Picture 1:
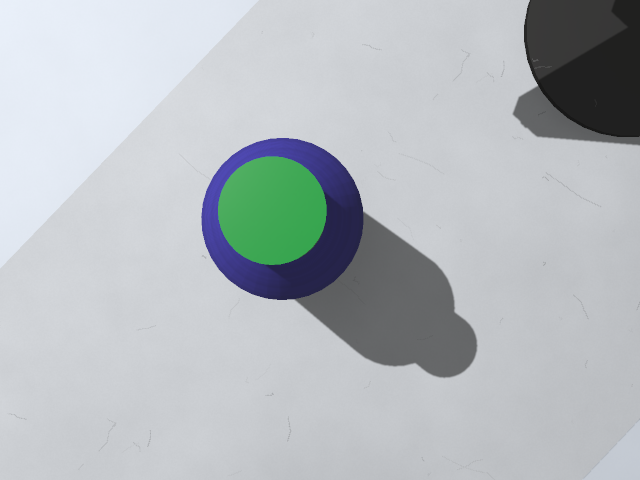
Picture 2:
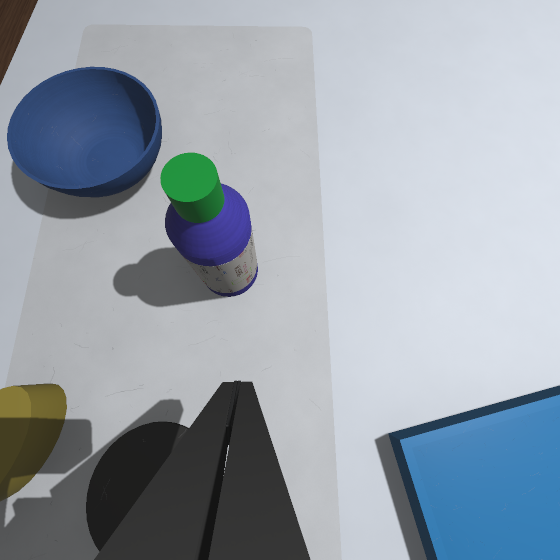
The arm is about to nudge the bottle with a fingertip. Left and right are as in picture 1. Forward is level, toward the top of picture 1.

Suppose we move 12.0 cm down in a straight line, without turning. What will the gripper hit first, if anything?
The table
